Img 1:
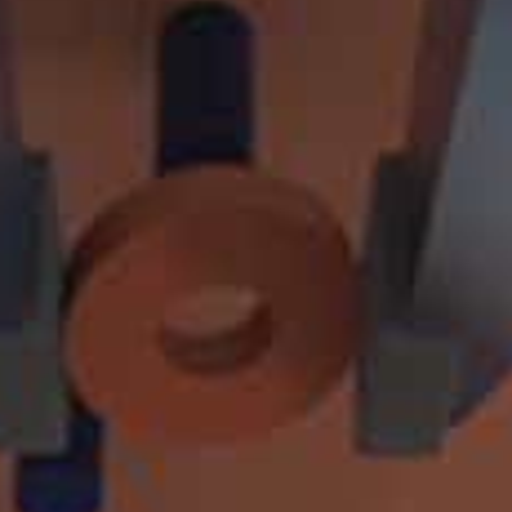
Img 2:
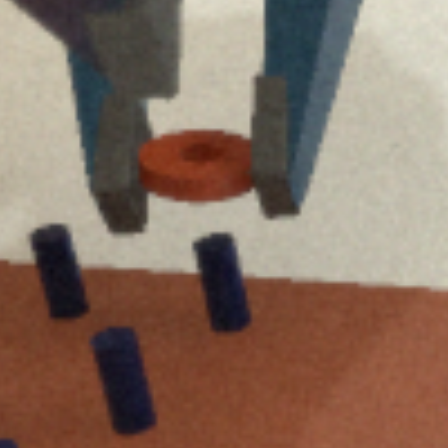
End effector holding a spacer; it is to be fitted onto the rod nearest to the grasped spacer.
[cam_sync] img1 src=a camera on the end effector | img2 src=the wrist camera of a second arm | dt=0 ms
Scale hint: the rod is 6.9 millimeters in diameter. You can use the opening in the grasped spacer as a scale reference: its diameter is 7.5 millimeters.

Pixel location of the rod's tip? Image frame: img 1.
[204, 177]

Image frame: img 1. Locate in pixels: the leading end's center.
[206, 288]

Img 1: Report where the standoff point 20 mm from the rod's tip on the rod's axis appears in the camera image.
[201, 380]

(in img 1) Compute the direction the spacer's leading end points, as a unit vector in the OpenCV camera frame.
[-0.16, -0.79, 0.60]

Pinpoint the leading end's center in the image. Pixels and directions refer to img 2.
[201, 178]

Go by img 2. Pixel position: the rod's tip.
[213, 242]

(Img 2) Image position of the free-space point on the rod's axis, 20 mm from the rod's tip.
[188, 126]

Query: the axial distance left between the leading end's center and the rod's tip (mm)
11

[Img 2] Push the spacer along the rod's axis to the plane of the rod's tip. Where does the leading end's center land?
[215, 242]

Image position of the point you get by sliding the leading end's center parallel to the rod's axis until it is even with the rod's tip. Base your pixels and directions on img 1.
[207, 178]

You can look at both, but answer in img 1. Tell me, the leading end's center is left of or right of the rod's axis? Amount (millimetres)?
0 mm

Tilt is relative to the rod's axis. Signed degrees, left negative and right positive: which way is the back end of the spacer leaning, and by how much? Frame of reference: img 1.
+9°

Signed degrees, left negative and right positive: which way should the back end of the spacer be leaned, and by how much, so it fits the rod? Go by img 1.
-9°
